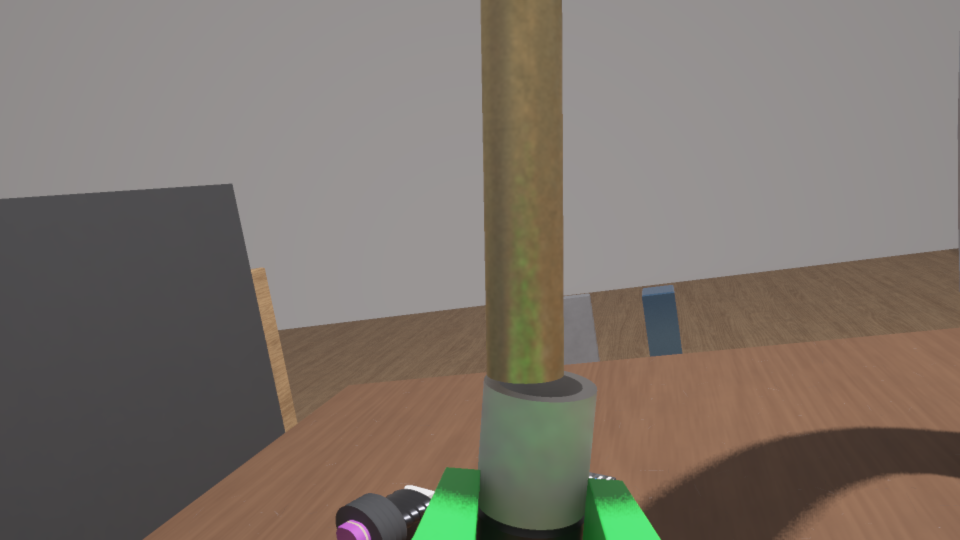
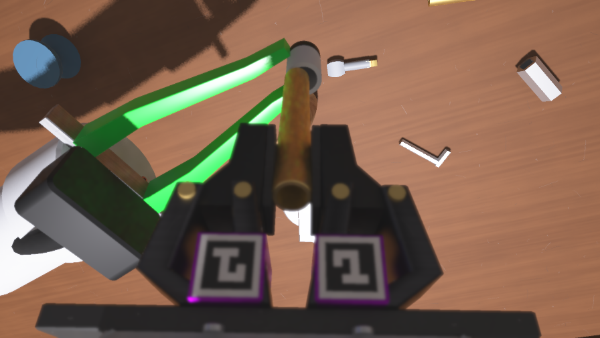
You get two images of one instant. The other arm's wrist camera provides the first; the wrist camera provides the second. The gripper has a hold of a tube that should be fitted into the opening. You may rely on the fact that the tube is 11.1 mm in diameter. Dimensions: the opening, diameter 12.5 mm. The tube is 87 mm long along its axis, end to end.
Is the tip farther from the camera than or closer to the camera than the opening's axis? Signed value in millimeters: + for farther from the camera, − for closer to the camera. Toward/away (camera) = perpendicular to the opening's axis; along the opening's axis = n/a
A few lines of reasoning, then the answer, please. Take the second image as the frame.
The second image: tip at [296, 79], opening at [303, 79]
The first image: tip at [525, 373], opening at [540, 383]
Let g be the gap along the axis, d the offset away from the second image's camera, and s the offset to the right in the second image
s ≈ -3.1 mm
In the second image it looks 0.0 mm out along the axis: 0.45 g + 0.89 d + 0.02 s = 0.0
In the first image it looks 1.1 mm out along the axis: 0.95 g - 0.14 d + 0.26 s = 1.1
Solving: g = 1.9 mm, d = -0.9 mm
Answer: -0.9
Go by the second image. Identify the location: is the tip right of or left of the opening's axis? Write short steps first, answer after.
Tip at [296, 79], opening at [303, 79]
Gap along the axis ≈ 1.9 mm
Pushed straight in, it lands at [296, 77]
Its miss has a component of 6.8 px left
Scale that way ≈ 2.19 px/mm
Offset = 6.8 / 2.19 = 3.1 mm
Answer: left
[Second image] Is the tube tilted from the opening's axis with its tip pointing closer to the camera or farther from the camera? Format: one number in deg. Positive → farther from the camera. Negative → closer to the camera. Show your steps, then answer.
If it were straight, the tube would be seen about 27° from end-on
It's seen about 21° from end-on
Its tail end leans 27 - 21 = 6° closer to the camera, so its tip points farther from the camera
Answer: +6
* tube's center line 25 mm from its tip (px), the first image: [523, 198]
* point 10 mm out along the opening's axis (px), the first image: [545, 316]
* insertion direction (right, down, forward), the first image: [-0.07, 0.99, 0.16]
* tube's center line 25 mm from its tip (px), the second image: [295, 102]
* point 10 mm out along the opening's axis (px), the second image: [303, 89]
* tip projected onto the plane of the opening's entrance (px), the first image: [524, 386]
